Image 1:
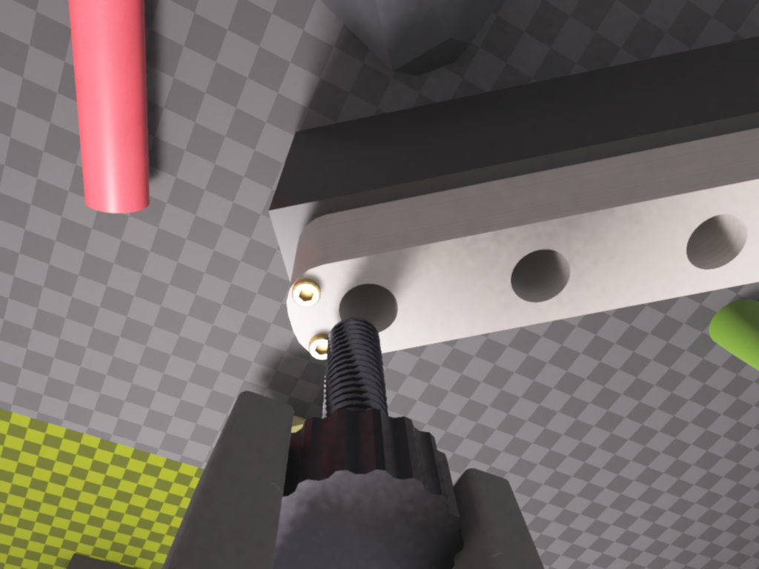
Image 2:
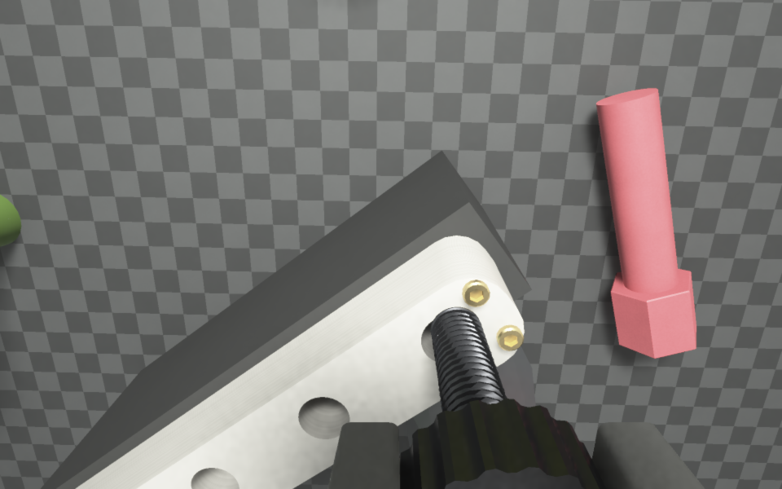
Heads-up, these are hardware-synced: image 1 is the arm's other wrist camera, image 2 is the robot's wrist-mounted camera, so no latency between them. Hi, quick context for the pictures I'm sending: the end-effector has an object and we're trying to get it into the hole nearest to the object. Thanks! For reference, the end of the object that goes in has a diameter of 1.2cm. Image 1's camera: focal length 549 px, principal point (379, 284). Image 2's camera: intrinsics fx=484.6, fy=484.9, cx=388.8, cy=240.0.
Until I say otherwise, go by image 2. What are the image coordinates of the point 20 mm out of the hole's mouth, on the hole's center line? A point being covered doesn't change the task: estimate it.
(458, 392)

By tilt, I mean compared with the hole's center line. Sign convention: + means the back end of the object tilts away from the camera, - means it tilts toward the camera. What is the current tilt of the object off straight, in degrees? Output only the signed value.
+2

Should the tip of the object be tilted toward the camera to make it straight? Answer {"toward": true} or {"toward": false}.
{"toward": false}

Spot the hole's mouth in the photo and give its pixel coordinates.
(448, 340)

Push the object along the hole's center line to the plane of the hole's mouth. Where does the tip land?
(453, 318)

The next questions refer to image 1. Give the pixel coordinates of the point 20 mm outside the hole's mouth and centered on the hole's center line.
(372, 362)

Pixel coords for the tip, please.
(353, 339)

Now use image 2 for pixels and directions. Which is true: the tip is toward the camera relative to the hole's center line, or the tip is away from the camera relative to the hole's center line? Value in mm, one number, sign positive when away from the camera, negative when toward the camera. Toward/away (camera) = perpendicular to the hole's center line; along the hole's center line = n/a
-5.6

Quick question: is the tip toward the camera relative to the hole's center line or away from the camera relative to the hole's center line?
Toward

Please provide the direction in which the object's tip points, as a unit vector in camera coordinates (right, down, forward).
[0.00, -0.36, 0.93]

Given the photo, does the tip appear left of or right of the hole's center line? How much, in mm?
2.2 mm right

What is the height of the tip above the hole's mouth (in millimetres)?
4.5

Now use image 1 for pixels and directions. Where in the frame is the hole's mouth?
(368, 309)

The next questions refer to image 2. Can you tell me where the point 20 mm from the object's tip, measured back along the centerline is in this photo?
(469, 383)

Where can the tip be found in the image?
(455, 328)

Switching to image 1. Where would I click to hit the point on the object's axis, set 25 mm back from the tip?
(355, 412)

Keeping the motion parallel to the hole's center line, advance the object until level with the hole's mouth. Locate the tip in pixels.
(353, 328)

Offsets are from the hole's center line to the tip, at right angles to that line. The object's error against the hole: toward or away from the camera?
Away

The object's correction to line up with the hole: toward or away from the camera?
Toward

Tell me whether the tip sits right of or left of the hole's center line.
Left
